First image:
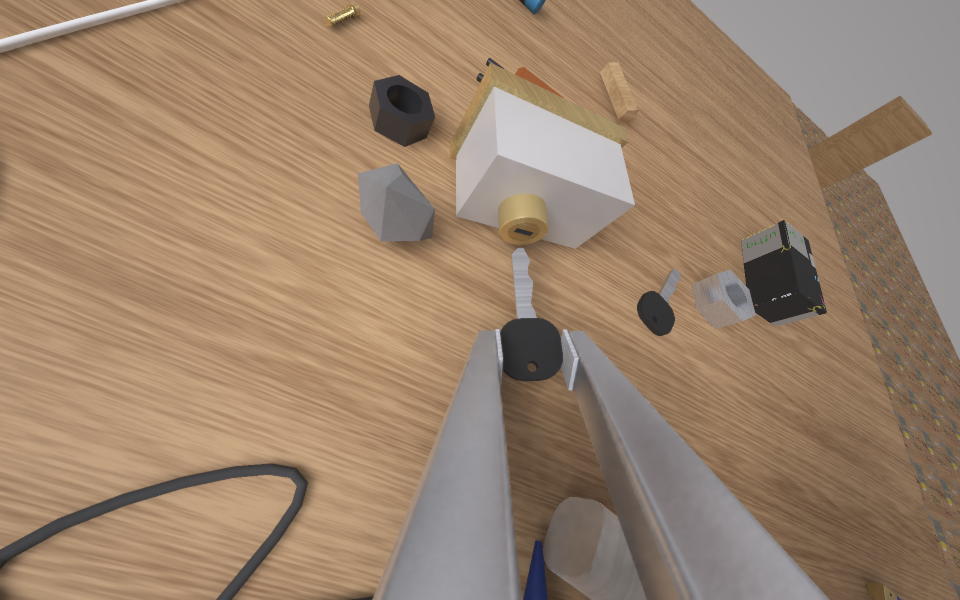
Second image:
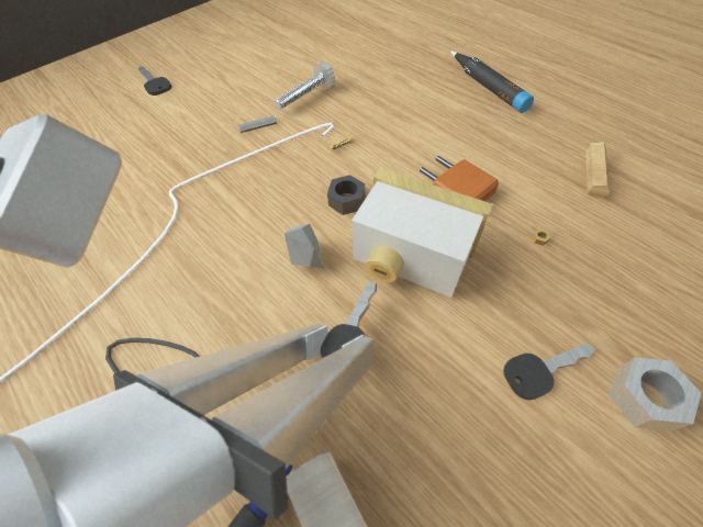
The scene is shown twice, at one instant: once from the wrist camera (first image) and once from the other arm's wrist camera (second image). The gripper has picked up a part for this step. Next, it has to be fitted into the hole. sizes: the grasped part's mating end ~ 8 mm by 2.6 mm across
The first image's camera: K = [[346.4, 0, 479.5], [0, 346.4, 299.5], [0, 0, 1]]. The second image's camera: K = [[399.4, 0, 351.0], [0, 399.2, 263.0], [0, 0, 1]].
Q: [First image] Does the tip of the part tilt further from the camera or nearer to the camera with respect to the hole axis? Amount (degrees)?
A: 0°
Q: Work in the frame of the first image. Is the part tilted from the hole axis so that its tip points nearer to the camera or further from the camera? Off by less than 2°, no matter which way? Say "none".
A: none
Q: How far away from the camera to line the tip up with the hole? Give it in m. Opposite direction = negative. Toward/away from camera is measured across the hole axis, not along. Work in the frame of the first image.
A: -0.0023
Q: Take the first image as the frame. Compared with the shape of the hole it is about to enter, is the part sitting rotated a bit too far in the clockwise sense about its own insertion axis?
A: No
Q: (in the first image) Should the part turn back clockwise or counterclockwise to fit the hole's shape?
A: clockwise
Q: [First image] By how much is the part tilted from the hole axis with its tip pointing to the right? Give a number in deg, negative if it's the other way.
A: -1
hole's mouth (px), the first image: (523, 232)
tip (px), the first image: (520, 249)
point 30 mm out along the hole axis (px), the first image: (528, 295)
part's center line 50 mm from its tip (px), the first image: (531, 363)
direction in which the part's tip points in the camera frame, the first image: [-0.04, -0.92, 0.39]
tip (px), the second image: (374, 283)
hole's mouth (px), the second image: (380, 271)
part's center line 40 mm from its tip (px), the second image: (346, 338)
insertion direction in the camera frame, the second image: [0.45, -0.74, 0.49]
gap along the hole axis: 0.0072 m
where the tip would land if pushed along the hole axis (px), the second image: (379, 274)
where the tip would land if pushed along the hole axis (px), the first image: (519, 235)
